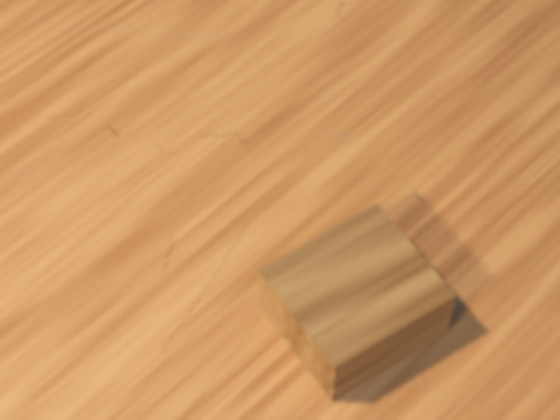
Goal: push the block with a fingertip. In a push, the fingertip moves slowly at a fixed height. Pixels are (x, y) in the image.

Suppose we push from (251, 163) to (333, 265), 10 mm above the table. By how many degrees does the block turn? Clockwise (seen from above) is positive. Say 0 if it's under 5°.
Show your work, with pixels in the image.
In the image, it goes mostly down.
The center of mass is at (354, 301). Projected to the push's height, it's at (355, 293).
The push's line passes through the center of mass.
Pushing down, through the center of mass, slides it with almost no turn.
Answer: 0
